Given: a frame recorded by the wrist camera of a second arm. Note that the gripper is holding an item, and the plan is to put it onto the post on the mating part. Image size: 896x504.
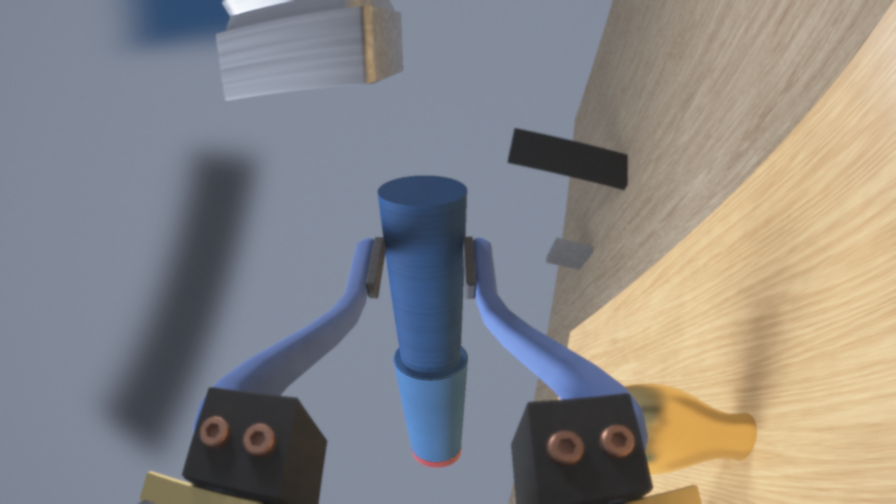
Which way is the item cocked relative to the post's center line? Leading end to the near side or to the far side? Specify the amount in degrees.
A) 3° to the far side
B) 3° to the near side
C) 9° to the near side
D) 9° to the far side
C
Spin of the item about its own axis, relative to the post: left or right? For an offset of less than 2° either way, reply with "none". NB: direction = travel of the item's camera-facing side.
left
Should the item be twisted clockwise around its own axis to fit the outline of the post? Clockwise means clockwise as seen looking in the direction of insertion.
no
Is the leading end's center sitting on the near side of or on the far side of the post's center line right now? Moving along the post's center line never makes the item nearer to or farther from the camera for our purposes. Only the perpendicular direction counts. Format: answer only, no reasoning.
far side
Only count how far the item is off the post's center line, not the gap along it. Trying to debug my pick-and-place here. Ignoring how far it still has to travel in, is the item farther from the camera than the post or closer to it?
Farther
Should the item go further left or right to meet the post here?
right
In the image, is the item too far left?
Yes
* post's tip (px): (422,189)
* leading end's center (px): (317,82)
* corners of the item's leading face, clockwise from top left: (220,101), (280,82), (405,71), (373,84)
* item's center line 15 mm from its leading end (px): (311,11)
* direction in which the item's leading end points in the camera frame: [0.02, 0.85, 0.52]
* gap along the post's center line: 26 mm
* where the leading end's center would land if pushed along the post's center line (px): (334,189)
